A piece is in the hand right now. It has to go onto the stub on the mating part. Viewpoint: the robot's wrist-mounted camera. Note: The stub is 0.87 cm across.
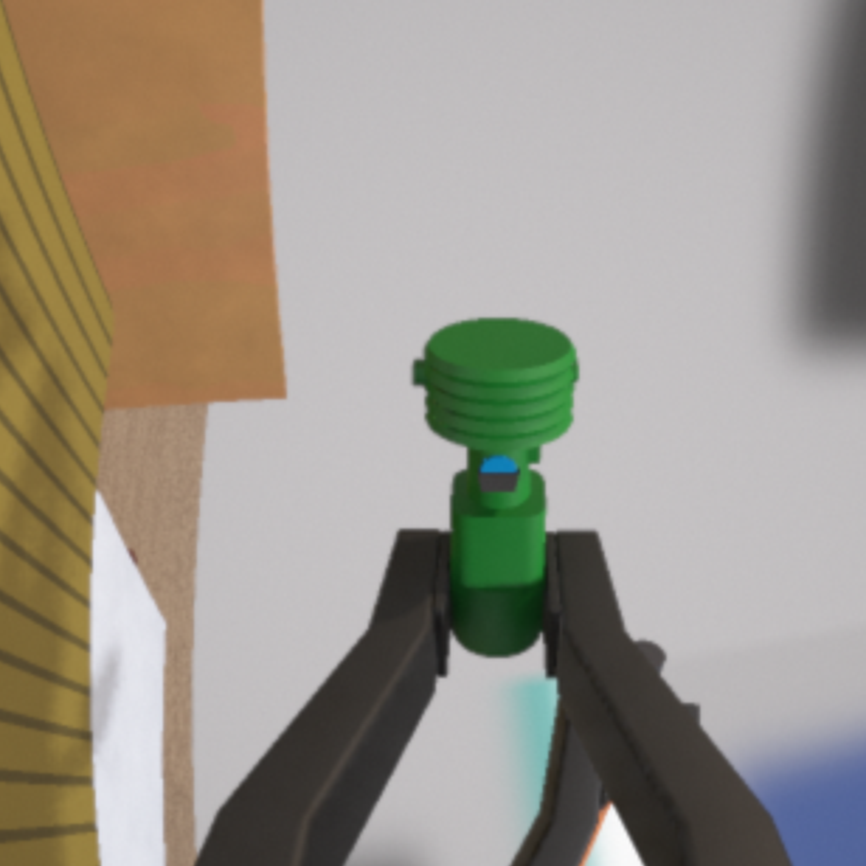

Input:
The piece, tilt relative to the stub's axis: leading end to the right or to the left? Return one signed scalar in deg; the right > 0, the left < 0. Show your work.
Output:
Leading end at (496, 627)
50 mm back along its center line: (499, 402)
If it were straight, that would be at (537, 400)
The difference has a component of 34.1 px to the left
At about 5.99 px/mm, that's 34.1 / 5.99 = 5.7 mm
Its rear end leans asin(5.7 / 50) = 7° that way, so its leading end points to the right
So: 7
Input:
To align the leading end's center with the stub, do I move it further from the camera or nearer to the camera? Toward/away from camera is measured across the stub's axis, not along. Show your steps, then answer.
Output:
Leading end at (496, 627), stub at (647, 653)
Gap along the axis ≈ 6.3 mm
Pushed straight on, it lands at (492, 649)
Its miss has a component of 35.6 px nearer to the camera
Scale that way ≈ 3.13 px/mm
Offset = 35.6 / 3.13 = 11.4 mm
So: Further
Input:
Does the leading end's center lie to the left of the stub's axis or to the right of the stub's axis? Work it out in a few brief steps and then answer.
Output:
Leading end at (496, 627), stub at (647, 653)
Gap along the axis ≈ 6.3 mm
Pushed straight on, it lands at (492, 649)
Its miss has a component of 150.1 px to the left
Scale that way ≈ 4.74 px/mm
Offset = 150.1 / 4.74 = 31.7 mm
So: Left
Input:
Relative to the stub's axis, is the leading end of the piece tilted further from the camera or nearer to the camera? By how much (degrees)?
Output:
Further, 4 degrees
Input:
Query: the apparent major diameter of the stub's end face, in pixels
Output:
40 px
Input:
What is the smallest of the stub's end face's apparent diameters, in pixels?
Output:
26 px
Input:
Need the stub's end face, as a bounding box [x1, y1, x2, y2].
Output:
[627, 640, 666, 667]
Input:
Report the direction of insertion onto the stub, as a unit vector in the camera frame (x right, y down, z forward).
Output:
[-0.13, 0.86, 0.49]
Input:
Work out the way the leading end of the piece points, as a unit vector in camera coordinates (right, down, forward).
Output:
[-0.01, 0.85, 0.53]
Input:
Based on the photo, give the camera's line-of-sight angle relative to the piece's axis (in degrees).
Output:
47 degrees
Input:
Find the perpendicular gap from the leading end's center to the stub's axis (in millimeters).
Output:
33.7 mm
